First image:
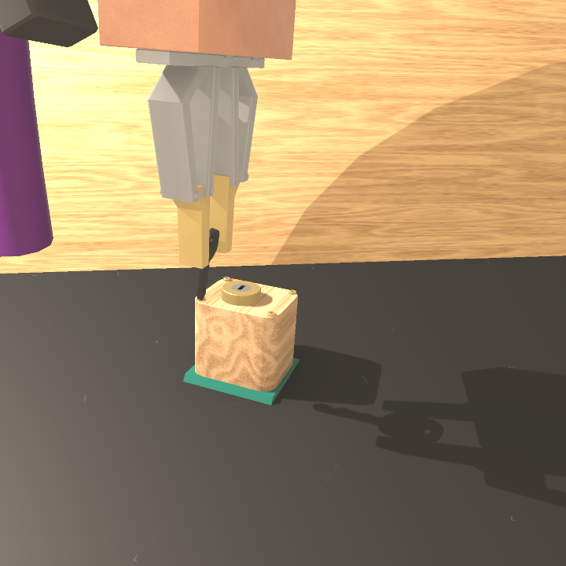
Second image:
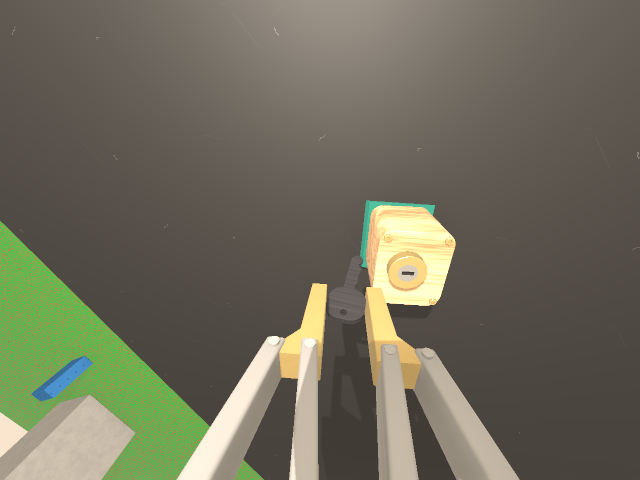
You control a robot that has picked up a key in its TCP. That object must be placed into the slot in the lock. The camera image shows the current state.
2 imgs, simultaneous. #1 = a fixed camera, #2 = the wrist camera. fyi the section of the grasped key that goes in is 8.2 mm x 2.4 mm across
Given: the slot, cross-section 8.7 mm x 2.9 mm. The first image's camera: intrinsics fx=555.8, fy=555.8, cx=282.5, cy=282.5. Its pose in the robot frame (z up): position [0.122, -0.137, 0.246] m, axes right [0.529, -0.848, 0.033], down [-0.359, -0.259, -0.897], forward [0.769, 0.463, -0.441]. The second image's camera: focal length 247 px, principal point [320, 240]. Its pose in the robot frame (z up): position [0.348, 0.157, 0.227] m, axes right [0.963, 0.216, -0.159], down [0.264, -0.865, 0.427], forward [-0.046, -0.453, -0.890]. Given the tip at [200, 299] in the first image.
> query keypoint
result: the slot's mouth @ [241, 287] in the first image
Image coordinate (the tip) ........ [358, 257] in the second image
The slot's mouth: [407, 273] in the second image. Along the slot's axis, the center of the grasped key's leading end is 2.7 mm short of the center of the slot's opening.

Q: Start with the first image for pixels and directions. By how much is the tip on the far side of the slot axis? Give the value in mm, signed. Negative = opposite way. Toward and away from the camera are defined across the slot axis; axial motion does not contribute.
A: -27.5
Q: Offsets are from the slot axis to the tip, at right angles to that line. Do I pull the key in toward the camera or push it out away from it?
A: Push it out away from the camera, 27.5 mm.
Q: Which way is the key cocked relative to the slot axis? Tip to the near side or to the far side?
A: far side
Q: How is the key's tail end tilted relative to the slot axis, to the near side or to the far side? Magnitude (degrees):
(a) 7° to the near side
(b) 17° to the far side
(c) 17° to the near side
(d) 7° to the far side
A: c
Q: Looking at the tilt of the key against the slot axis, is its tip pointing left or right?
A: left
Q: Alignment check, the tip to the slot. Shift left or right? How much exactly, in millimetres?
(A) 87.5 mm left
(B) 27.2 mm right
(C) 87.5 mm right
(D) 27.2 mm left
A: B
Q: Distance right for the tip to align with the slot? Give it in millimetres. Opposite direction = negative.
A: 27.2
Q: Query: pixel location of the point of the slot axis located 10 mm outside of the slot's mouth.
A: [241, 274]
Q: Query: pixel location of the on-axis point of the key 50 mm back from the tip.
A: [209, 236]
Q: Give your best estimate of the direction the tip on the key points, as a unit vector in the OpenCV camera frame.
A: [-0.19, 0.77, 0.61]
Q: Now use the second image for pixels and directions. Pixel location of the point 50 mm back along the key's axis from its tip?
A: [342, 316]
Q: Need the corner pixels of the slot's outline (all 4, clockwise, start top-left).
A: [402, 271], [414, 272], [413, 275], [401, 274]
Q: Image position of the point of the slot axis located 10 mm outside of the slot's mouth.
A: [411, 281]
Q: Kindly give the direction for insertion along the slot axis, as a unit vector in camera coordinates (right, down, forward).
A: [0.08, -0.43, 0.90]
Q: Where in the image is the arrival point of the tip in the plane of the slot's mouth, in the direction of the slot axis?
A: [358, 255]
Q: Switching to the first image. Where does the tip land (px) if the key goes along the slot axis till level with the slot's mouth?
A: [200, 302]
